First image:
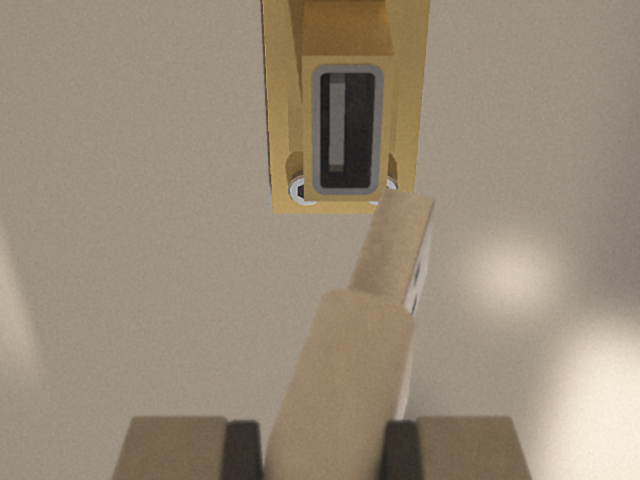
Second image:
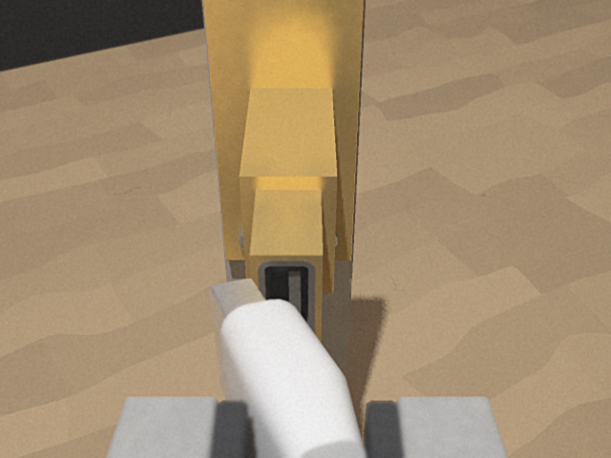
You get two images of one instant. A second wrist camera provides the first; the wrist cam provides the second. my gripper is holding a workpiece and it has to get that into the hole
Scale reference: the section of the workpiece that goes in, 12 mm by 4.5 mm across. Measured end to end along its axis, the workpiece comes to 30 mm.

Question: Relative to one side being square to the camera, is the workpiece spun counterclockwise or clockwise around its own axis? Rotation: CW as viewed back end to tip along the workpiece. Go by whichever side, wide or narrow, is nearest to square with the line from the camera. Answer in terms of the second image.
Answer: clockwise
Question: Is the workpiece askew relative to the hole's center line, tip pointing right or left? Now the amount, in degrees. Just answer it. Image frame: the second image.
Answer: left, 16°
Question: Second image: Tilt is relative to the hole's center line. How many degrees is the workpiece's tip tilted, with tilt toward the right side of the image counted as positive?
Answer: -16°
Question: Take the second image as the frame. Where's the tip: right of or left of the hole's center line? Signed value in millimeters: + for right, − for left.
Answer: -5.6
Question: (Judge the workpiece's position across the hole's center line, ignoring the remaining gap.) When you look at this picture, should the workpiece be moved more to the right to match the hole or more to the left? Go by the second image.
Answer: right
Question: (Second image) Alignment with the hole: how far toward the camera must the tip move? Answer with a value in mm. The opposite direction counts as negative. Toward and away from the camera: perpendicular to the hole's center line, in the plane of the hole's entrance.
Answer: -4.4
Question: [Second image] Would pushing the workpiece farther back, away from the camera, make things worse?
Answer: No
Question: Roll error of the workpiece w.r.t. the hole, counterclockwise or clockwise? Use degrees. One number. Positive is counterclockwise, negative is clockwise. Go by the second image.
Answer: 0
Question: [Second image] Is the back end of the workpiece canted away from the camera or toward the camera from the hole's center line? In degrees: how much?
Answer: toward, 20°
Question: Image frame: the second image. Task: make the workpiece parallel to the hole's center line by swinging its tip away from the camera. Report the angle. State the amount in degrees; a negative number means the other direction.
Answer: -20
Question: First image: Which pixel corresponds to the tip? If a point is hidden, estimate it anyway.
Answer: (406, 232)
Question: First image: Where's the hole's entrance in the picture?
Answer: (346, 133)
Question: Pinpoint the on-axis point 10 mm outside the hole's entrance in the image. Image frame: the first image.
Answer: (349, 192)
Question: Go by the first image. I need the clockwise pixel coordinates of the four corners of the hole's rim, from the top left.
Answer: (319, 72), (375, 72), (370, 188), (319, 188)
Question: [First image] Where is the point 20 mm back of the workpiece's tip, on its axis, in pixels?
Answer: (340, 438)
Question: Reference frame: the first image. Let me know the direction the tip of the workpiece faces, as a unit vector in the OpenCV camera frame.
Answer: [0.31, -0.79, 0.53]
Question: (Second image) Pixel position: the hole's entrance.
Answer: (287, 306)
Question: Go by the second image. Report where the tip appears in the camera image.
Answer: (235, 332)
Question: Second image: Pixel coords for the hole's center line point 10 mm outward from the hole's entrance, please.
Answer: (285, 369)
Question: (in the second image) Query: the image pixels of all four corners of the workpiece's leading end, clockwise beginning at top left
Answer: (208, 284), (251, 276), (259, 377), (219, 385)
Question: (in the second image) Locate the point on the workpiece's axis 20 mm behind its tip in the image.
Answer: (289, 439)
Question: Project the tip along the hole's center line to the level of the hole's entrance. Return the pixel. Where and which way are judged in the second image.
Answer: (241, 275)
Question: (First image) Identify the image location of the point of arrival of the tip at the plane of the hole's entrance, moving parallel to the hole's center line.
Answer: (398, 176)
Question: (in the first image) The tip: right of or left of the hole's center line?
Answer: right
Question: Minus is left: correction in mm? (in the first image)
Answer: -4.6 mm
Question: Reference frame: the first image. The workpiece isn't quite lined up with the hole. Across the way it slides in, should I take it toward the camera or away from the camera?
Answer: toward
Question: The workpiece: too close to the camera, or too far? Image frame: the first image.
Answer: Too far
